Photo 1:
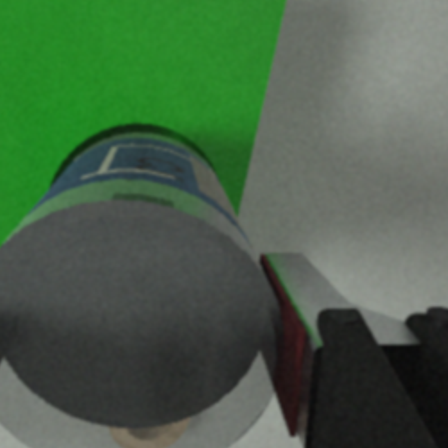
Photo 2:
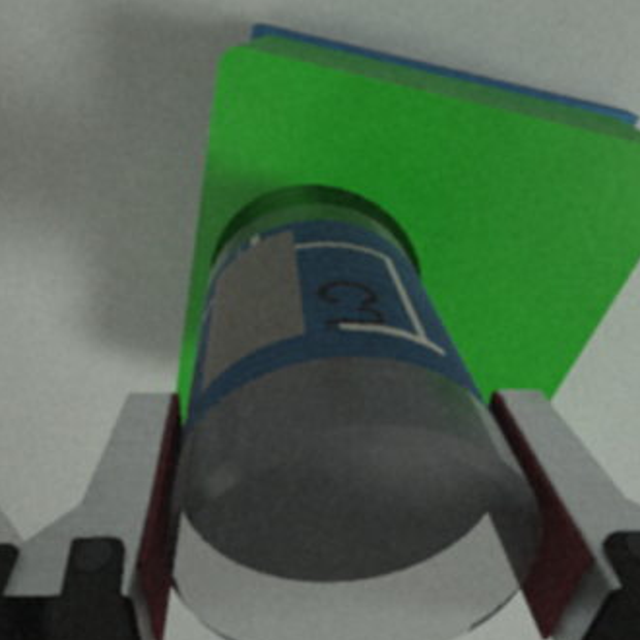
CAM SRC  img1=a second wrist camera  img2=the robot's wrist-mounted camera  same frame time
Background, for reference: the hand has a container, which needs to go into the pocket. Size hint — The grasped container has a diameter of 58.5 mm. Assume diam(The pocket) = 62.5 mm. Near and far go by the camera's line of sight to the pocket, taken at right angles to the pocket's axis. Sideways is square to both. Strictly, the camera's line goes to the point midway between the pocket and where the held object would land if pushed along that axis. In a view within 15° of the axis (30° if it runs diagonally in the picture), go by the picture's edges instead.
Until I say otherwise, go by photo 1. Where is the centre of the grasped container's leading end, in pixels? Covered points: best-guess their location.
(139, 220)

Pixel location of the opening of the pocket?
(136, 214)

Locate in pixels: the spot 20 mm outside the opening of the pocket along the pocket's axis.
(146, 233)

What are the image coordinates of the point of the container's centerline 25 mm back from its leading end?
(136, 246)

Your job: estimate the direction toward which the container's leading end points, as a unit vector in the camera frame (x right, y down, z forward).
[0.03, -0.36, 0.93]

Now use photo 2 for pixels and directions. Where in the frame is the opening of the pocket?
(312, 287)

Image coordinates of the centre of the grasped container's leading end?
(309, 299)

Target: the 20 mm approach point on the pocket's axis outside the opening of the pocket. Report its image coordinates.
(304, 322)

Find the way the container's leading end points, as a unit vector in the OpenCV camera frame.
[-0.02, -0.52, 0.85]

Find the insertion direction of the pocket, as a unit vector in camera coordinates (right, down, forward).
[0.18, -0.50, 0.85]

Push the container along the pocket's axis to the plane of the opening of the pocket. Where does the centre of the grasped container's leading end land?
(312, 287)

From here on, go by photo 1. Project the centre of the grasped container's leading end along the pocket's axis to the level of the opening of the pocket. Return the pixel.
(136, 214)

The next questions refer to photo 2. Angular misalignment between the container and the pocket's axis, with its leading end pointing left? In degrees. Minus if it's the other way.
11.5

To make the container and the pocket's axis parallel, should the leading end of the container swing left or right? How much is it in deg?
11.5° right
